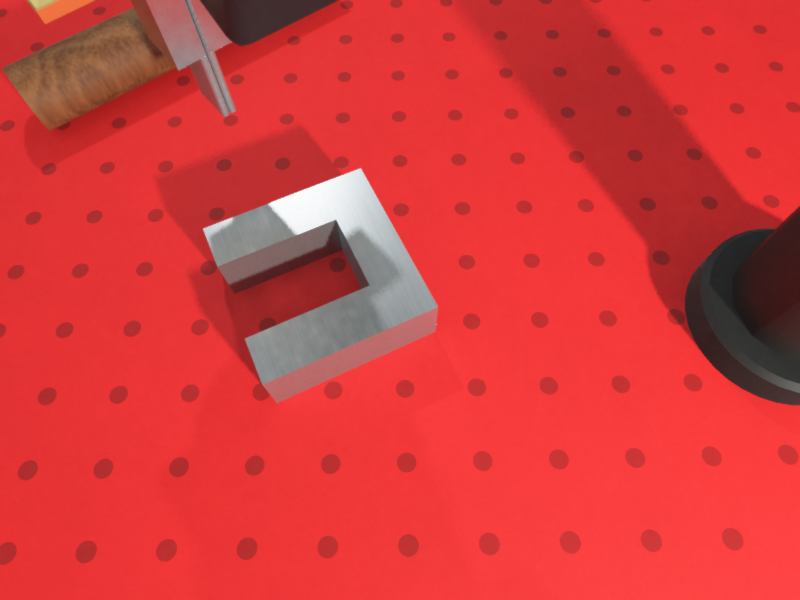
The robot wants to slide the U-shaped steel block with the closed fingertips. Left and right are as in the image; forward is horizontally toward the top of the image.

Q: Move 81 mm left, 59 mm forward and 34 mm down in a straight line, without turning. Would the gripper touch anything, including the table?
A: Yes.
